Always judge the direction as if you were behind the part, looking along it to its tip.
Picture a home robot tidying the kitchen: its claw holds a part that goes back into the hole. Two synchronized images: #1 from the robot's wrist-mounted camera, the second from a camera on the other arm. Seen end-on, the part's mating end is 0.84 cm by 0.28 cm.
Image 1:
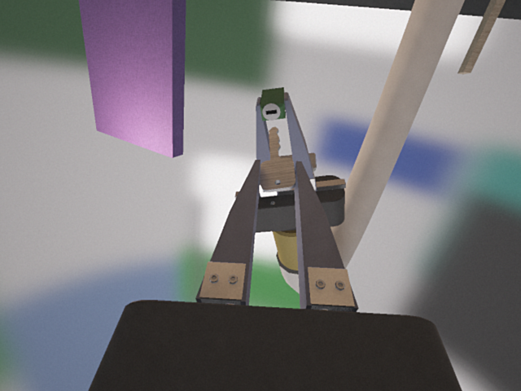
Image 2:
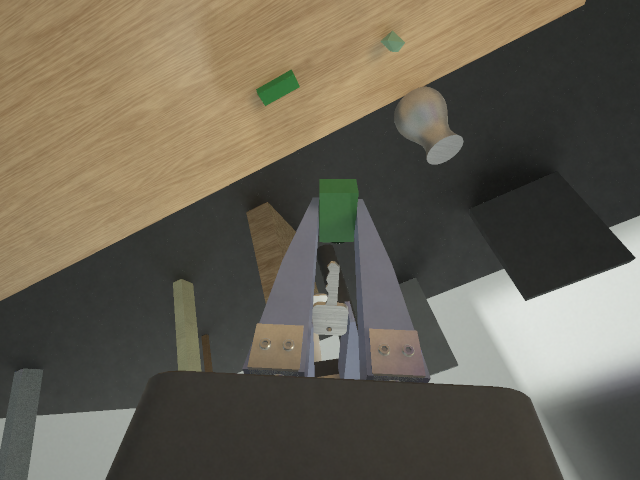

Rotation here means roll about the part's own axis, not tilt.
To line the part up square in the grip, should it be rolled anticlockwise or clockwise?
clockwise
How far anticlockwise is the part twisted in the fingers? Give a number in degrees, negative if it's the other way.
11.8
